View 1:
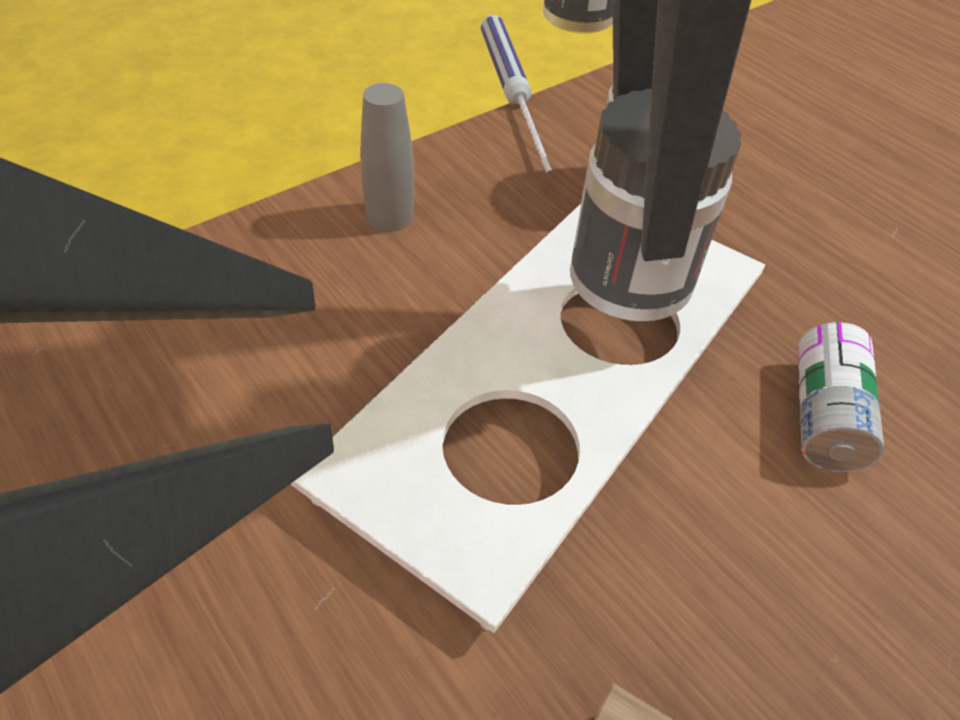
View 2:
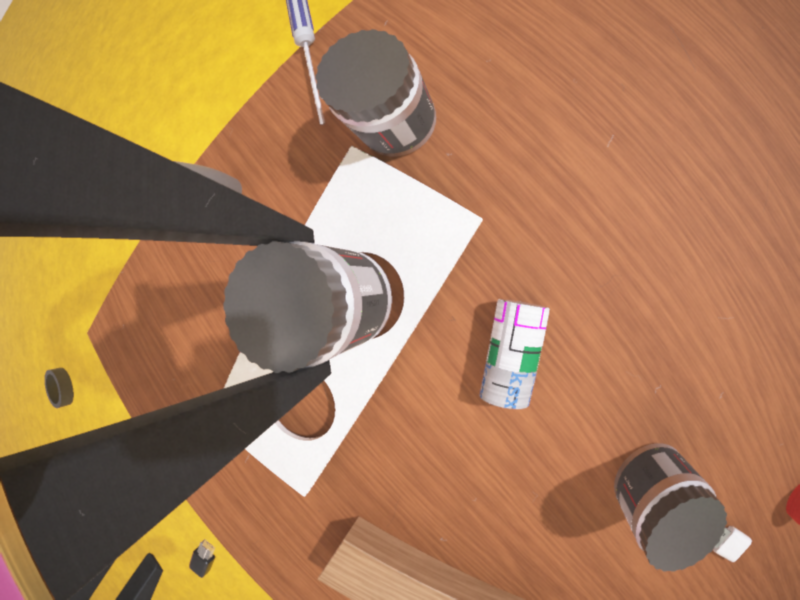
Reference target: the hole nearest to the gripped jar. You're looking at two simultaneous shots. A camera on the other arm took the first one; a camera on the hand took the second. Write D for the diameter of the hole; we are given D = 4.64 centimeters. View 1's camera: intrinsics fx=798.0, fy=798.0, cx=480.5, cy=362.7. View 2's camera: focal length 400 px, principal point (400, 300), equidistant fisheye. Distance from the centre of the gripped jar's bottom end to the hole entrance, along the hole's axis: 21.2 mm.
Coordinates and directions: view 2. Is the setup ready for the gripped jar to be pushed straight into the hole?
Yes. It's lined up and straight, so guide it straight in.
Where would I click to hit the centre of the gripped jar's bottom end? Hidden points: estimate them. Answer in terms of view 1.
(630, 279)
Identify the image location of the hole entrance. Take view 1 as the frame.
(620, 319)
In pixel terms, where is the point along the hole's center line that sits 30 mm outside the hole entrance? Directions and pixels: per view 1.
(635, 261)
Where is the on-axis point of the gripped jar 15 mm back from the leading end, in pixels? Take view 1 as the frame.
(638, 248)
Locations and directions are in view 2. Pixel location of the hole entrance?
(361, 296)
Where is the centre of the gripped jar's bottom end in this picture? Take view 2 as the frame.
(346, 298)
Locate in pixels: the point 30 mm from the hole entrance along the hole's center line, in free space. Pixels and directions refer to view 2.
(339, 299)
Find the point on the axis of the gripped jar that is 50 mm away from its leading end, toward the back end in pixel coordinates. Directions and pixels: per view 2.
(294, 305)
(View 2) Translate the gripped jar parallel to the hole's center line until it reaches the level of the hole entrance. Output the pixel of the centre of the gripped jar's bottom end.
(361, 296)
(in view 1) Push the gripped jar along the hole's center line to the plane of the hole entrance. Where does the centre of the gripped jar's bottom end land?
(620, 319)
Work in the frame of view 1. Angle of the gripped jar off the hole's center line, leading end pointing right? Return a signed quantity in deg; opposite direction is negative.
-0.1
